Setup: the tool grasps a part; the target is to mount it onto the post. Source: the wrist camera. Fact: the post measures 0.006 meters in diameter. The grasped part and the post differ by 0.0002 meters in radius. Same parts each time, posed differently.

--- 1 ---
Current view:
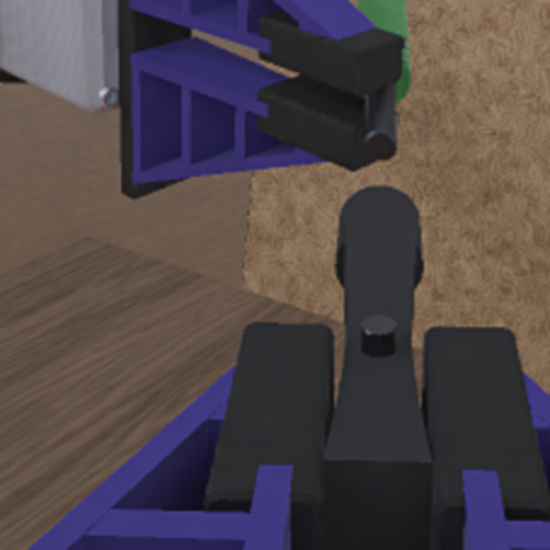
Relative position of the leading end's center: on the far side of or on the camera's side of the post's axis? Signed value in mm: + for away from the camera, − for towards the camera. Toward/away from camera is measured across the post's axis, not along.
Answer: 0.0

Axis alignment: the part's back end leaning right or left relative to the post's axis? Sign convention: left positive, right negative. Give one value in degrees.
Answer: 0

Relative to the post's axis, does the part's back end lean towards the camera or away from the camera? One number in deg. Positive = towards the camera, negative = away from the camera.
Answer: 0

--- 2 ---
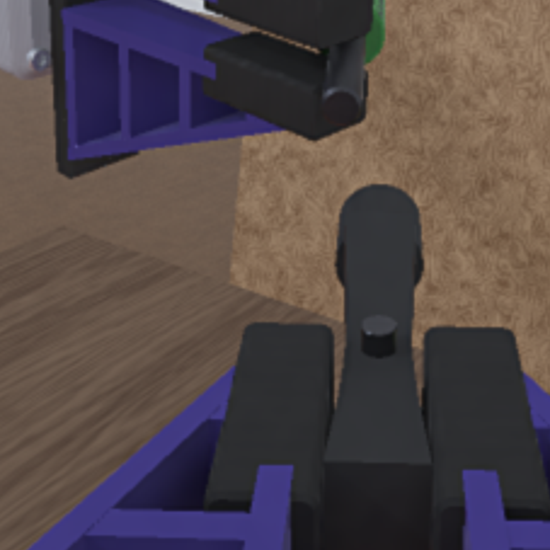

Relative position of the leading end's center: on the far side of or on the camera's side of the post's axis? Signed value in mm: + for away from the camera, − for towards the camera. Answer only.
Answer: +17.2

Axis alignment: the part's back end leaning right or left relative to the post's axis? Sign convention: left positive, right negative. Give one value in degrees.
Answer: 0

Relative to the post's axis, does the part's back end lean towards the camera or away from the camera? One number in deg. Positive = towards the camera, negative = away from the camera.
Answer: 0

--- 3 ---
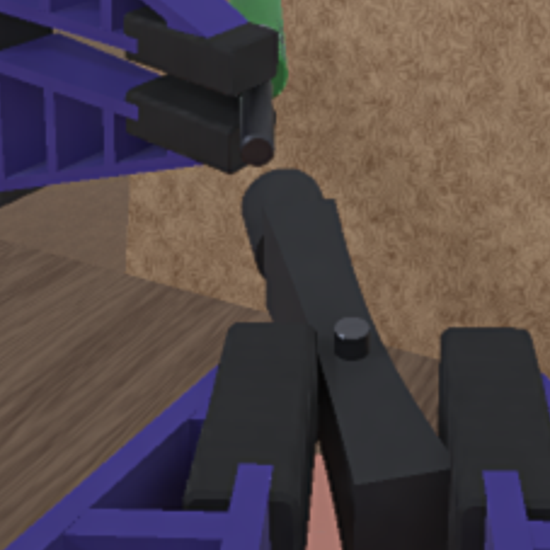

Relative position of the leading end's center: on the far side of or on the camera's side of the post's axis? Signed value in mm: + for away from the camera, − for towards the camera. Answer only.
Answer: -1.5

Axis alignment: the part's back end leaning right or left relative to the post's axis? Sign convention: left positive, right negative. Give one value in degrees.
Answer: -9

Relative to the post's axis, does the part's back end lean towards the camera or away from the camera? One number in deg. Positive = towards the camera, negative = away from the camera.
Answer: -3

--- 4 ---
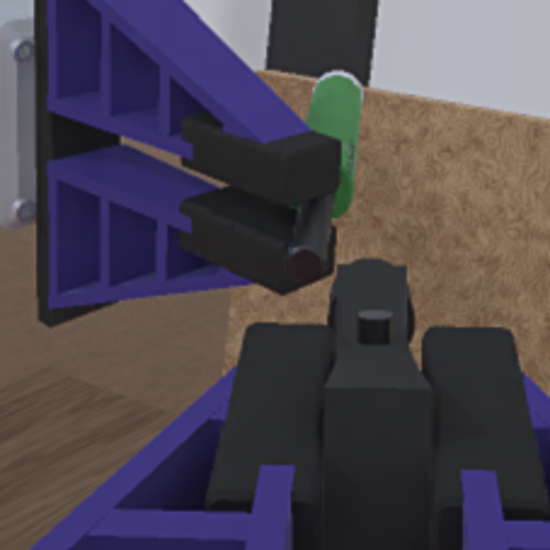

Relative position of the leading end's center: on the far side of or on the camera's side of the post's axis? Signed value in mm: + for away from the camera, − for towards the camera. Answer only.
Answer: +3.2

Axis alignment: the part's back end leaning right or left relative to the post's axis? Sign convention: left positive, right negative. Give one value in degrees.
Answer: 0

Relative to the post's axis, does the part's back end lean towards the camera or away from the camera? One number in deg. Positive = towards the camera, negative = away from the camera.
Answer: +9

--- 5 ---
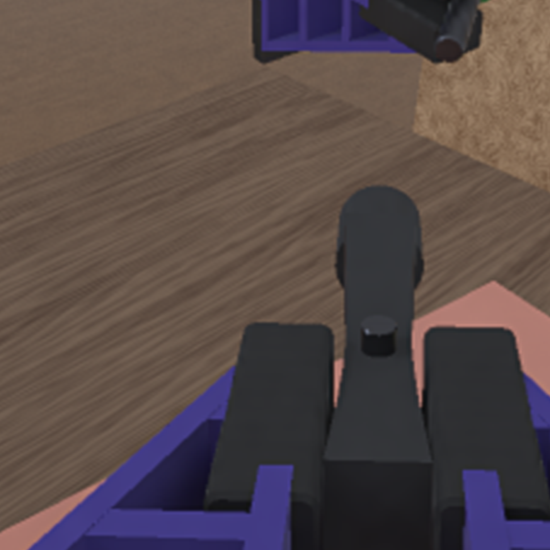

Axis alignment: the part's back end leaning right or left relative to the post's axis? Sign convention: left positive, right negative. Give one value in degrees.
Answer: -9

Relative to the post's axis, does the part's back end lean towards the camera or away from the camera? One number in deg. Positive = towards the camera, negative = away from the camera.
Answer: +13

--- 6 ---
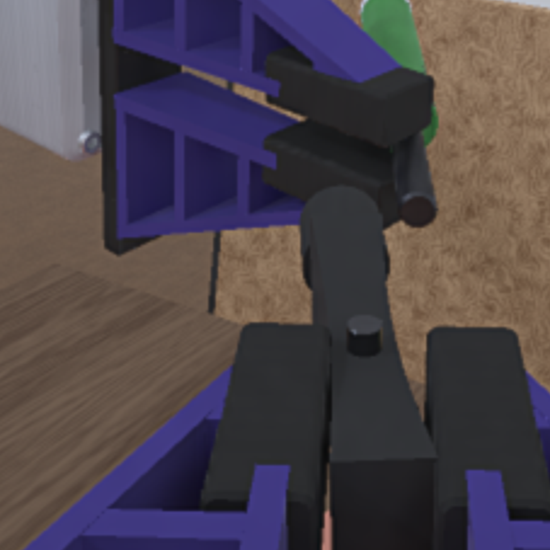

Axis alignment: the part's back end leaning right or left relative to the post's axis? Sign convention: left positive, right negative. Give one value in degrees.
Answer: -4

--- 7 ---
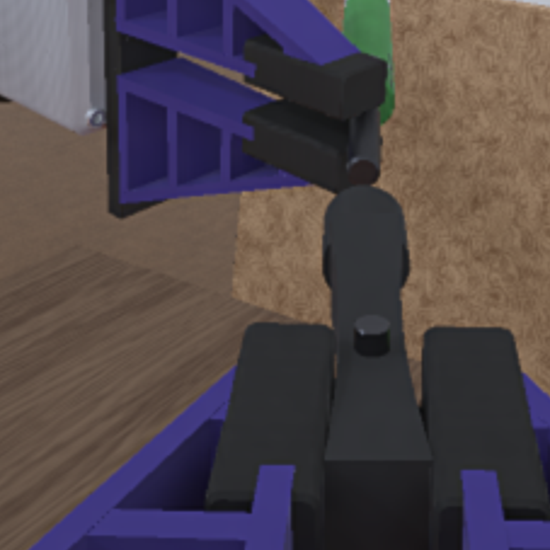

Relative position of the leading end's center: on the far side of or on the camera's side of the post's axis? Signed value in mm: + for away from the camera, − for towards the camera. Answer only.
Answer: -5.1

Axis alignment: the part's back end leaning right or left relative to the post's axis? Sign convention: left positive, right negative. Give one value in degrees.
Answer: -2

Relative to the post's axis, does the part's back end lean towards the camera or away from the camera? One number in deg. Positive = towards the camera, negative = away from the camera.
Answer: 0

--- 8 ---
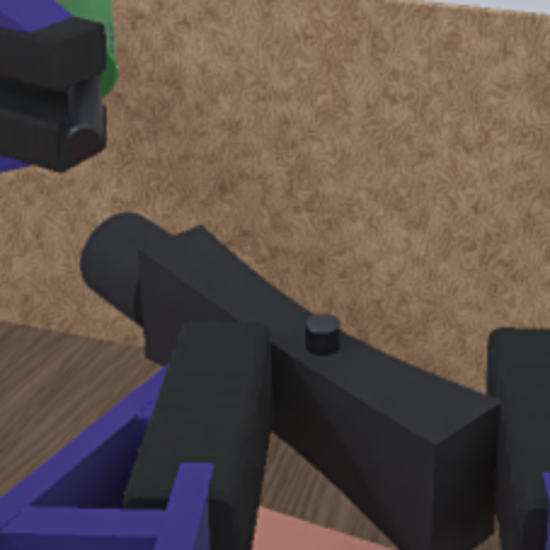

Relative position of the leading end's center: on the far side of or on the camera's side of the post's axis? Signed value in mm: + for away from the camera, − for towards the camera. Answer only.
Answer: +4.8

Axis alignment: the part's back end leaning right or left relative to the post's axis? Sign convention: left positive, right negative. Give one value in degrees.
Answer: -30
